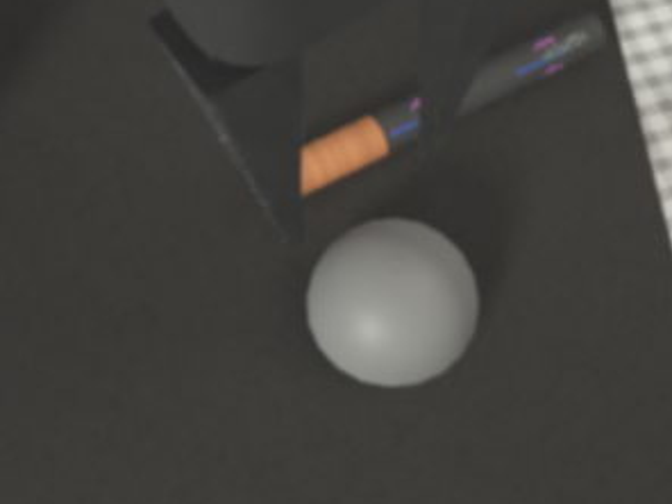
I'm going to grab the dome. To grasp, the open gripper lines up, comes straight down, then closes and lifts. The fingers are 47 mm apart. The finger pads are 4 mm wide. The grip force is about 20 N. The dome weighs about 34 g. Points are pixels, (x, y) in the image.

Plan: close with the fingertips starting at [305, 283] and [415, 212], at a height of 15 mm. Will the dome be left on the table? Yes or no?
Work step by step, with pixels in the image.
Way in: clear.
The fingers overlap it by 10 mm from their tips.
They meet a corner or a slope.
That's too steep for friction to hold.
Answer: Yes
